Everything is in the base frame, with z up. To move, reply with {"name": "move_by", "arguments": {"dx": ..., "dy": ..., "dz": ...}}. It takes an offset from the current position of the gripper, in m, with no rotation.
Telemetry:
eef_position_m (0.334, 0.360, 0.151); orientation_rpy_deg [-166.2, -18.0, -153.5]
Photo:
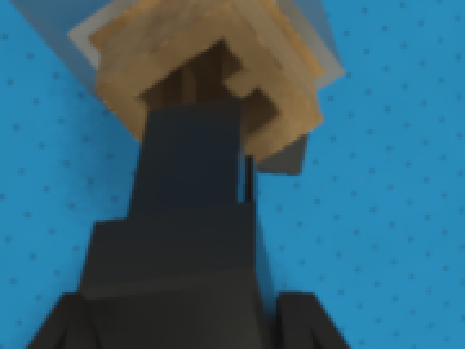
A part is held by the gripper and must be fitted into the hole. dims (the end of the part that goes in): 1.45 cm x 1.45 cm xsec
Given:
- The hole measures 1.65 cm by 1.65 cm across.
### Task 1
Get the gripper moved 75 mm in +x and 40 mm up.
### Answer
{"name": "move_by", "arguments": {"dx": 0.075, "dy": 0.000, "dz": 0.040}}
